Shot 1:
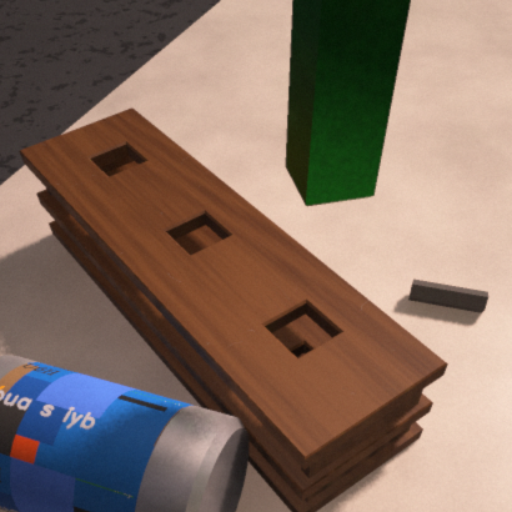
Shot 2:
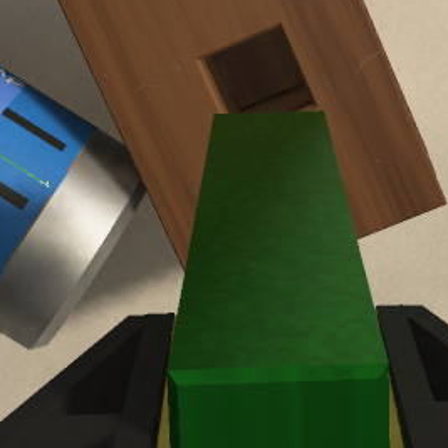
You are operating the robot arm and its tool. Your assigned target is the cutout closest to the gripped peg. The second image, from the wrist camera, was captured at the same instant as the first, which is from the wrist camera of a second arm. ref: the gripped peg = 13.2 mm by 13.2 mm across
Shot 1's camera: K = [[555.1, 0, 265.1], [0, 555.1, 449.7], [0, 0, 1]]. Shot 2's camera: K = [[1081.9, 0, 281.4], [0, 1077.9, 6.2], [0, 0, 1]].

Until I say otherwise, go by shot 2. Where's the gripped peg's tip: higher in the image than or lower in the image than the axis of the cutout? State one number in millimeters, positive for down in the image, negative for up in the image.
1.4
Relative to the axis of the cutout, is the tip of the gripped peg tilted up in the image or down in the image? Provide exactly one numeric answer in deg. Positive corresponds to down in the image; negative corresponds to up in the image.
1
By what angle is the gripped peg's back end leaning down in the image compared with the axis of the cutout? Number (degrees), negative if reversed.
-1
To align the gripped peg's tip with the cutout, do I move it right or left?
Left
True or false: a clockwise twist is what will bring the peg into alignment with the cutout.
False
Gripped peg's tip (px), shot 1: x=328, y=184
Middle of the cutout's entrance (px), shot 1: x=302, y=328
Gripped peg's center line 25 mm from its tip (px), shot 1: x=346, y=26
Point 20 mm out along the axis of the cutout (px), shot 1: x=304, y=261
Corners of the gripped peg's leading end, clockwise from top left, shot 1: x=289, y=171, x=347, y=163, x=369, y=197, x=307, y=206
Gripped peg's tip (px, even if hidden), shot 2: x=270, y=164
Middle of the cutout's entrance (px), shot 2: x=256, y=82
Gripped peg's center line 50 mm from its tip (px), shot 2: x=276, y=347
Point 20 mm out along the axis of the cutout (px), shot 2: x=249, y=115
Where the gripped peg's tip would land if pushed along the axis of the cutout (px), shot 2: x=279, y=91
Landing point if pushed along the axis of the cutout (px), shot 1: x=317, y=329
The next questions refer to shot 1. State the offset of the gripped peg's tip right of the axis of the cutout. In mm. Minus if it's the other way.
3.8
